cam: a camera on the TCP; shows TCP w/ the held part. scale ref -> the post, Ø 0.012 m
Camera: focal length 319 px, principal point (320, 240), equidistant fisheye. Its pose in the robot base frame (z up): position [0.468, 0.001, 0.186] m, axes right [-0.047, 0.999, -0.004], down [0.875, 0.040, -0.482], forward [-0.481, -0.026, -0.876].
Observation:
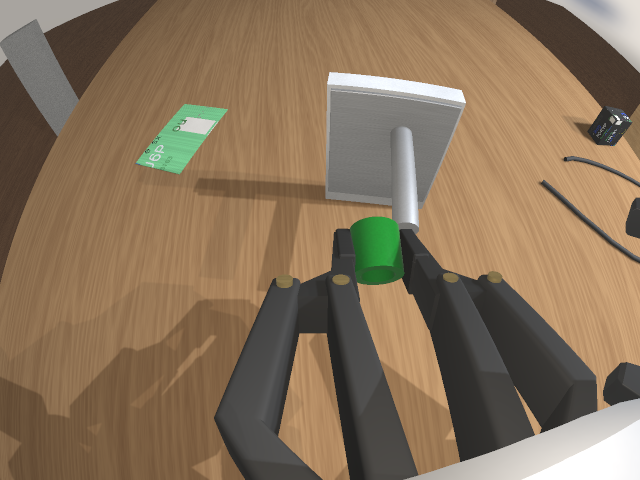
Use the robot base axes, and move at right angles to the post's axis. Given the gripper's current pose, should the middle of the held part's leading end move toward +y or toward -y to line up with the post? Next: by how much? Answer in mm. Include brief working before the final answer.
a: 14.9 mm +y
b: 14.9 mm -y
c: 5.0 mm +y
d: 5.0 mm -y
Move to the right ≈ 13.0 mm, along [0.07, 0.98, 0.18]
Move further from the camera ≈ 12.1 mm, along [0.01, 0.18, -0.98]
y: 13.0 × 0.98 + 12.1 × 0.18 = 14.9 mm
=> a
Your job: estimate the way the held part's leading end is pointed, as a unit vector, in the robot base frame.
[-1.00, -0.05, 0.02]
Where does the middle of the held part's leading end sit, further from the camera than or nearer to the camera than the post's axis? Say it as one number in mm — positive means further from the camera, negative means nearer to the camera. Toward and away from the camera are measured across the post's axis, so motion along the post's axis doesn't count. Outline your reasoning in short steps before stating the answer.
Leading end at (374, 229), post at (405, 229)
Gap along the axis ≈ 7.2 mm
Pushed straight on, it lands at (374, 213)
Its miss has a component of 15.7 px nearer to the camera
Scale that way ≈ 1.3 px/mm
Offset = 15.7 / 1.3 = 12.1 mm
=> -12.1
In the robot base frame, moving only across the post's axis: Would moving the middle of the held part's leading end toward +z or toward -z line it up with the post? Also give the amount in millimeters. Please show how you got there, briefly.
Move to the right ≈ 13.0 mm, along [0.07, 0.98, 0.18]
Move further from the camera ≈ 12.1 mm, along [0.01, 0.18, -0.98]
z: 13.0 × 0.18 + 12.1 × -0.98 = -9.5 mm
=> -z, 9.5 mm
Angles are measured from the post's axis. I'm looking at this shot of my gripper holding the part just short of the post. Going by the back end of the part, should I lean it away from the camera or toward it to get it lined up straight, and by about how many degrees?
Toward the camera, 2°
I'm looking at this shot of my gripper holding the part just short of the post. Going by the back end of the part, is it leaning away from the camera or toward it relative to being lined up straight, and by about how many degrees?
Away from the camera, 2°
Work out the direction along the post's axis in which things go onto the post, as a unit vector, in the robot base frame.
[-1.00, 0.07, 0.00]
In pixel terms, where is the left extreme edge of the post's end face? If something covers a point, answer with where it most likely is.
(391, 229)
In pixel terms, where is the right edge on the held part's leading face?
(398, 226)
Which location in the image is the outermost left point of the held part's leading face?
(349, 231)
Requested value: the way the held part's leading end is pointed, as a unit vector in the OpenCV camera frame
[0.00, -0.89, 0.47]
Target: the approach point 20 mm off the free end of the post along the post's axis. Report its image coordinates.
(405, 272)
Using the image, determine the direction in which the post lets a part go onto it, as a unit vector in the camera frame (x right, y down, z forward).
[0.12, -0.87, 0.48]
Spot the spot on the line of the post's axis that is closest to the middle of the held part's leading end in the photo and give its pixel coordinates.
(405, 244)
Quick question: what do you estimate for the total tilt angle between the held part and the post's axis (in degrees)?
7 degrees
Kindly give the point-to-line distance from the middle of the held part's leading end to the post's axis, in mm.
17.8 mm
